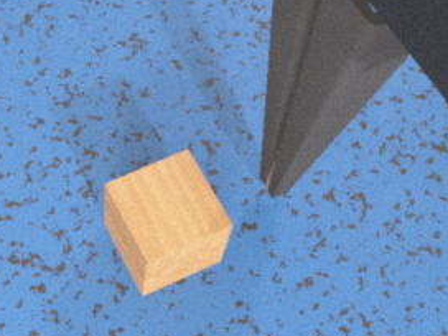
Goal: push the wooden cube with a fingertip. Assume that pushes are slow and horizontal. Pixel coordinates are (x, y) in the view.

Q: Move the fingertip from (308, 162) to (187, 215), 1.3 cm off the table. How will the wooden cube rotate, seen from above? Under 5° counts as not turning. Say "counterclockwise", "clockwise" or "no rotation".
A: no rotation
